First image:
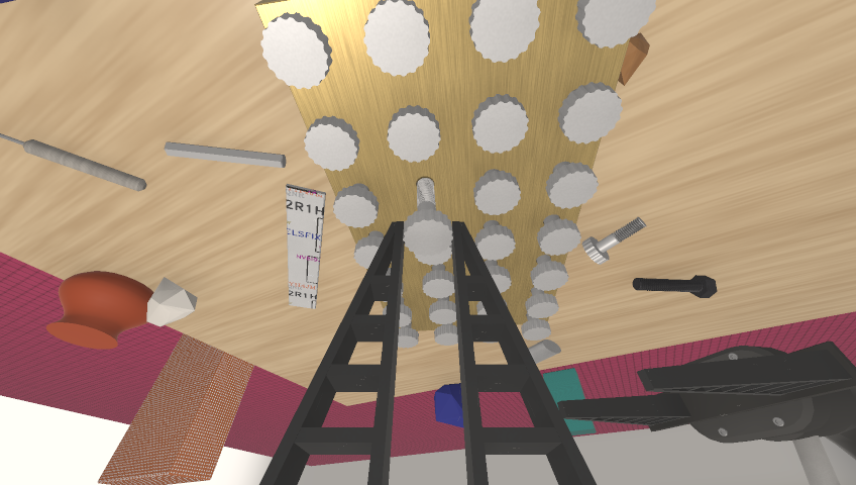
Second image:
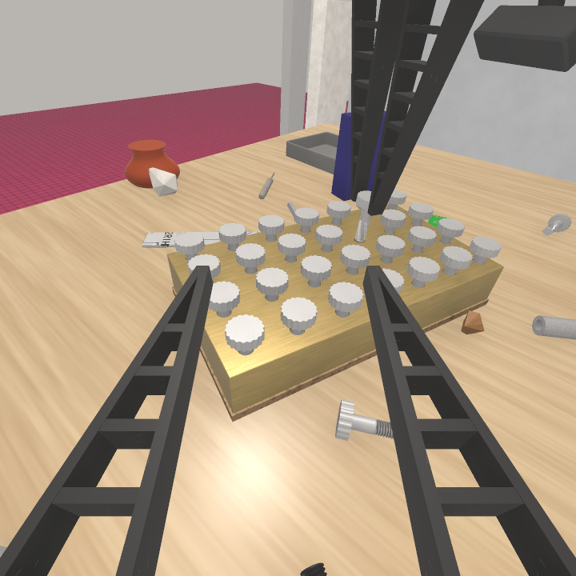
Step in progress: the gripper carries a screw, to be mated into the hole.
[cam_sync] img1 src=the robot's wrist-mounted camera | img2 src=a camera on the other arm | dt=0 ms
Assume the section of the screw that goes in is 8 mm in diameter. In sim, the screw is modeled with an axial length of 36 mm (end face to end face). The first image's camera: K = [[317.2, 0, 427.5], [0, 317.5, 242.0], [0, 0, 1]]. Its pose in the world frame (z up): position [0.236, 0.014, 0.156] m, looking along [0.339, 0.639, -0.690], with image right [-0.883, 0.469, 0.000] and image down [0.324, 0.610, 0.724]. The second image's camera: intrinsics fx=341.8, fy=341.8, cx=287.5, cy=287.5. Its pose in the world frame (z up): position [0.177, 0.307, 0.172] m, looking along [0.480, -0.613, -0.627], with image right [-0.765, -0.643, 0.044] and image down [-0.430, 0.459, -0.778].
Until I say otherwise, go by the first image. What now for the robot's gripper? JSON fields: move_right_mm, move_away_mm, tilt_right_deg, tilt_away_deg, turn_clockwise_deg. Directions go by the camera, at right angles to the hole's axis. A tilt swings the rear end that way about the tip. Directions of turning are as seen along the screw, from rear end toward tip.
{"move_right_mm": 0.0, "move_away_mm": -0.1, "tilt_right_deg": -2, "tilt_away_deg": 2, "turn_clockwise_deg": 0}
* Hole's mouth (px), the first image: (425, 184)
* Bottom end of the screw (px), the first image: (425, 184)
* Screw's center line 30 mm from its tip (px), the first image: (427, 228)
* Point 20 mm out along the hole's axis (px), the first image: (424, 212)
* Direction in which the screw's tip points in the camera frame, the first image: [-0.04, -0.70, 0.71]
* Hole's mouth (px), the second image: (359, 240)
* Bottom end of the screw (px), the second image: (359, 239)
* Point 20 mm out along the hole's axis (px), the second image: (364, 216)
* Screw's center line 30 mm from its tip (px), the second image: (368, 204)
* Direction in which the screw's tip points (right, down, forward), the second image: [-0.09, 0.76, 0.64]
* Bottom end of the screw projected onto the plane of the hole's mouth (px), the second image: (359, 240)
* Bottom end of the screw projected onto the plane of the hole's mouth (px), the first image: (425, 184)

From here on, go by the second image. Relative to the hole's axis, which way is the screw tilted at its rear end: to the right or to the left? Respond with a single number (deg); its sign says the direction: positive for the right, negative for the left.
2.8

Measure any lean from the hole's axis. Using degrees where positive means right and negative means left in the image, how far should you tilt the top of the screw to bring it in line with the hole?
-2.8°

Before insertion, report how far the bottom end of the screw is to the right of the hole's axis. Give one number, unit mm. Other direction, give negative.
0.0
